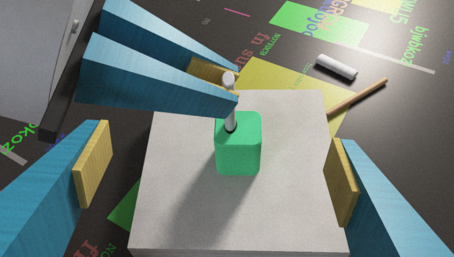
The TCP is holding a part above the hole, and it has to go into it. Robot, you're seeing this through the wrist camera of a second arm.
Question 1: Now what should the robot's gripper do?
It's lined up and straight, so push it straight in.
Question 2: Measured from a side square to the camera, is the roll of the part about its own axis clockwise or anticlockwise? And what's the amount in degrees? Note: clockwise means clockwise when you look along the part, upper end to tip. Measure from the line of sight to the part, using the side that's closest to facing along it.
clockwise, 3.5°
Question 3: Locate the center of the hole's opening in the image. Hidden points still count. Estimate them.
[230, 125]
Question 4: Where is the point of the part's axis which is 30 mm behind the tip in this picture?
[228, 85]
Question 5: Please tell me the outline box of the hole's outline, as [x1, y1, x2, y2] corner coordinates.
[224, 117, 236, 133]
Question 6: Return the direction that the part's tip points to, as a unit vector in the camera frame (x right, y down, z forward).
[0.05, 0.61, 0.79]
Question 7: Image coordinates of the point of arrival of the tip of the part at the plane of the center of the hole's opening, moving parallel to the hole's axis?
[230, 125]
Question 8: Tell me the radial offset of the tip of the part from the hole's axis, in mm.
0.1 mm
